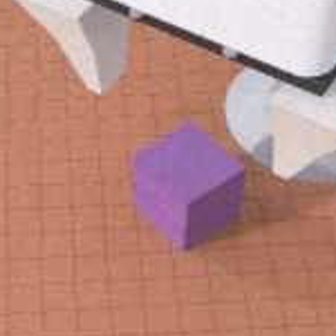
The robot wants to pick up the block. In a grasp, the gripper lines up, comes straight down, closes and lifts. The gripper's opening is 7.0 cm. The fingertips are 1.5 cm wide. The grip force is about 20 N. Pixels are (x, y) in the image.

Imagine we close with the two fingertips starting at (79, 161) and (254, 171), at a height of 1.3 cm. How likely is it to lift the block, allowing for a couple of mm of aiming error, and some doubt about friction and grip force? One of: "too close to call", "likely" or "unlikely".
too close to call
